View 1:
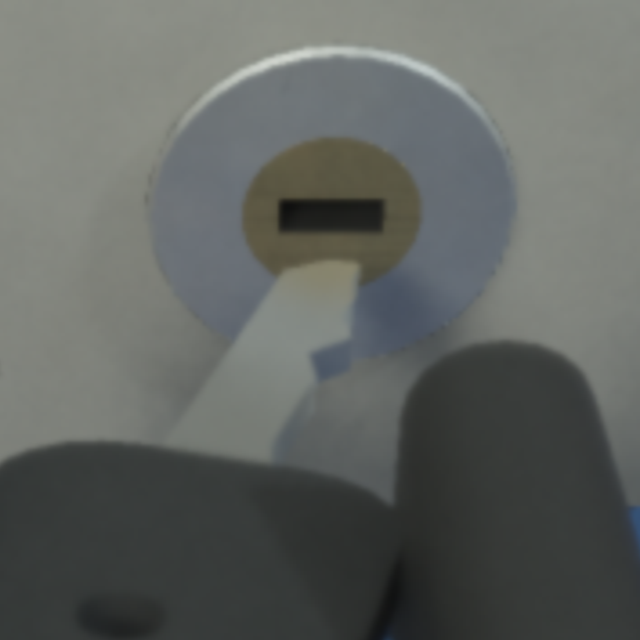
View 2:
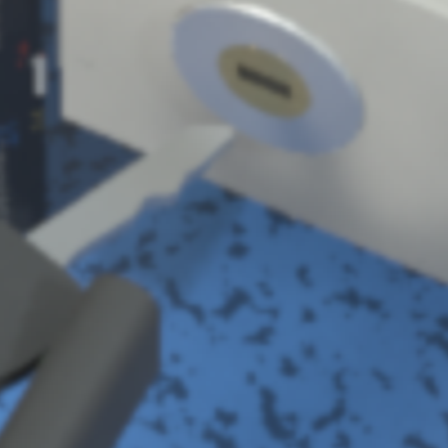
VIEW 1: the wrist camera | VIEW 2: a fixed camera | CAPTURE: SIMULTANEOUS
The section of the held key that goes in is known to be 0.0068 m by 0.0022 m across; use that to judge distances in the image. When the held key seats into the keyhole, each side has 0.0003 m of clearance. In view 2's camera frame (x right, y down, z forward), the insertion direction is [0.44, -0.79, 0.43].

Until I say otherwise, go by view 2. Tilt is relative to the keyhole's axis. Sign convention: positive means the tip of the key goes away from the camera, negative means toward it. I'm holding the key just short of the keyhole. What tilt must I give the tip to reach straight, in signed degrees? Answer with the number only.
-8
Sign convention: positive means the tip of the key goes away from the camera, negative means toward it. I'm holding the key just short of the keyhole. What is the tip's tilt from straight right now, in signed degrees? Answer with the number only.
8
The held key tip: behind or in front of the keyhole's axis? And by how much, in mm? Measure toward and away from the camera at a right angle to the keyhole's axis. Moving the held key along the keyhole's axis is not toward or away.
in front, 1.3 mm
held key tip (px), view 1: [343, 277]
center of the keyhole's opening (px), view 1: [331, 215]
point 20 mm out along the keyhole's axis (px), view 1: [355, 381]
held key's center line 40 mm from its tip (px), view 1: [176, 554]
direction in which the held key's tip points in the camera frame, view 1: [0.29, -0.28, 0.92]
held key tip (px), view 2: [227, 135]
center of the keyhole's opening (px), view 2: [264, 81]
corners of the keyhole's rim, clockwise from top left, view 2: [237, 62], [292, 86], [291, 100], [236, 76]
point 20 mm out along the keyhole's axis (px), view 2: [190, 203]
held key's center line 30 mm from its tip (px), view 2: [55, 252]
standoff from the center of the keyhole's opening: 10.1 mm
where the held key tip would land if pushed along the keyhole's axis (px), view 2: [264, 75]
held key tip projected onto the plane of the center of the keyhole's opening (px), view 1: [332, 199]
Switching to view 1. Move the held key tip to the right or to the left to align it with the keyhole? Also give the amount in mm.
left, 0.2 mm
